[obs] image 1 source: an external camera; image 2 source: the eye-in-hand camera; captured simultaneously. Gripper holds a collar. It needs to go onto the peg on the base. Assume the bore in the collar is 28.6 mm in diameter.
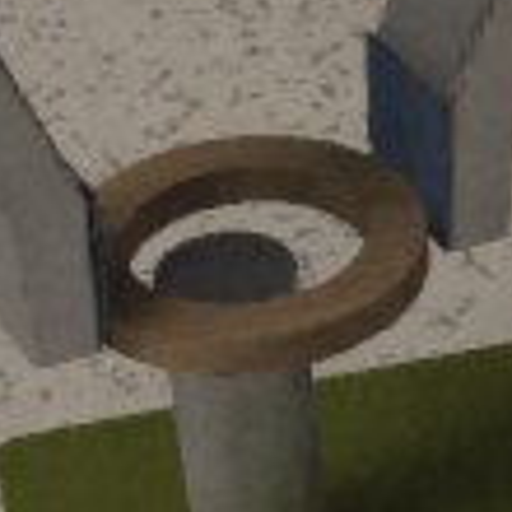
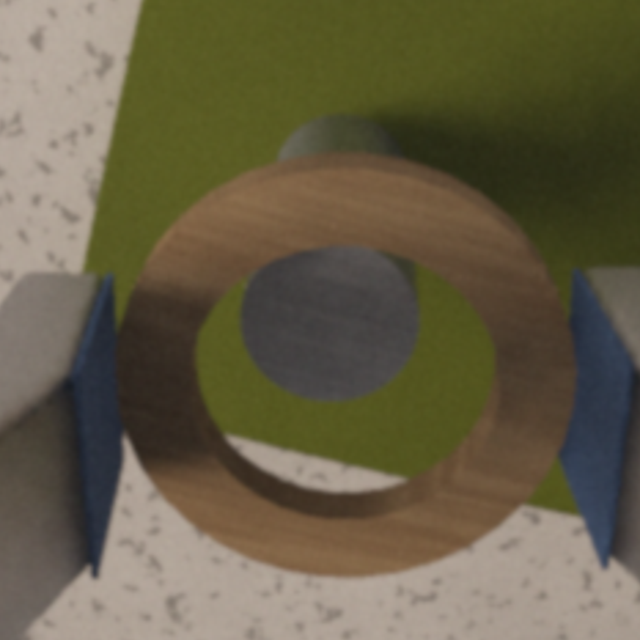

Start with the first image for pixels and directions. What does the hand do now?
It's lined up and straight, so slide it straight on.
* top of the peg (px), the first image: (225, 271)
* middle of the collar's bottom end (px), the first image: (249, 269)
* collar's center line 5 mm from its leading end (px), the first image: (244, 234)
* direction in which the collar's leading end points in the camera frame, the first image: [-0.01, 0.75, 0.66]
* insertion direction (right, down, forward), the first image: [-0.01, 0.75, 0.66]
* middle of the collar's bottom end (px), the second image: (345, 365)
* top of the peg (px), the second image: (329, 322)
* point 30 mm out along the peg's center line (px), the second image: (314, 490)
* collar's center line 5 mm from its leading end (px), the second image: (344, 389)
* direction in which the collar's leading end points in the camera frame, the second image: [0.06, -0.27, 0.96]
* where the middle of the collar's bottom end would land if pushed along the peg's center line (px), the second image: (345, 357)
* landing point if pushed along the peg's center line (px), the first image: (251, 282)

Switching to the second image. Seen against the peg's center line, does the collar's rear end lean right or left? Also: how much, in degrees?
0.1° right

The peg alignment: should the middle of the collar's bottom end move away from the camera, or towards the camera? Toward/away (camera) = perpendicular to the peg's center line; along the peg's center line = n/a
towards
